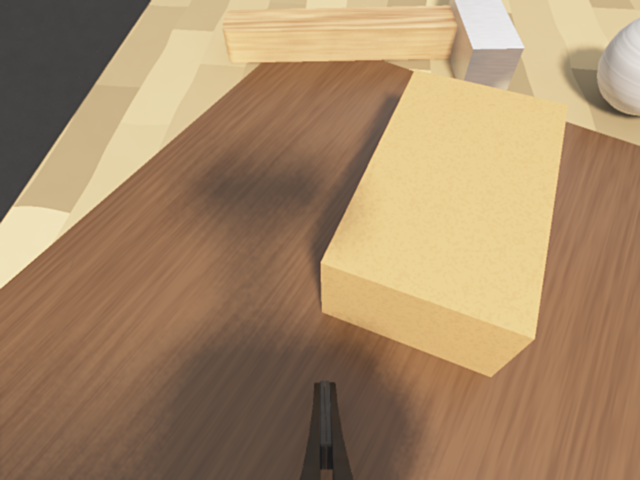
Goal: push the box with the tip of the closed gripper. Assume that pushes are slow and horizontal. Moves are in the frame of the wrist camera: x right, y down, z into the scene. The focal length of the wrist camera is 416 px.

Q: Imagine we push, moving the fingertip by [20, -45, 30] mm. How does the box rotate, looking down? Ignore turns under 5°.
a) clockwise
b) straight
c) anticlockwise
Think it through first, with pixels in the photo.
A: The push goes from [325, 390] to [369, 266].
In the photo, it goes mostly up.
The center of mass is at [448, 205]. Projected to the push's height, it's at [444, 214].
The push's line passes left of the center of mass.
Pushing up, left of the center of mass, turns it clockwise.
Answer: a
